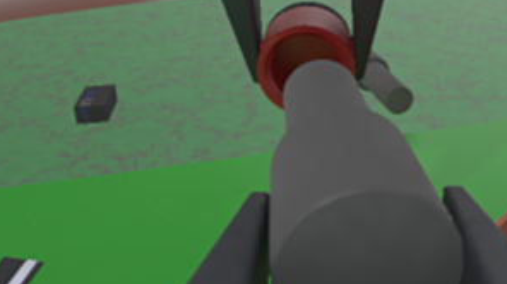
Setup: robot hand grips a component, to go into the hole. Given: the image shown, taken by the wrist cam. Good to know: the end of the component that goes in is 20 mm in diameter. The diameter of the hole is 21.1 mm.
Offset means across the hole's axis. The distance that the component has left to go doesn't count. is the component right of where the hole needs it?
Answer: yes
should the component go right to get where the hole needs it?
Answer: no
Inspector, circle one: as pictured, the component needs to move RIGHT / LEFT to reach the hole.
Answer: Left
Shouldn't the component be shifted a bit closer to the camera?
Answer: No
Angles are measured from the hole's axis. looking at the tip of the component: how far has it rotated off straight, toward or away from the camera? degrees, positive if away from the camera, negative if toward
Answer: +9°
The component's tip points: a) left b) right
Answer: a
